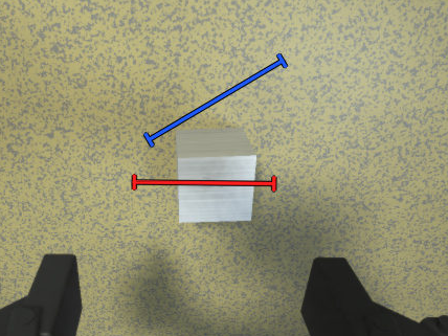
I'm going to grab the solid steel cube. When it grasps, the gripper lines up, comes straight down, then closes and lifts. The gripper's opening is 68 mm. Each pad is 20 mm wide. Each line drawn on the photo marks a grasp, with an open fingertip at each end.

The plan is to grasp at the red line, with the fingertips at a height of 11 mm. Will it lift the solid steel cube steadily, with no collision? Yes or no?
Yes
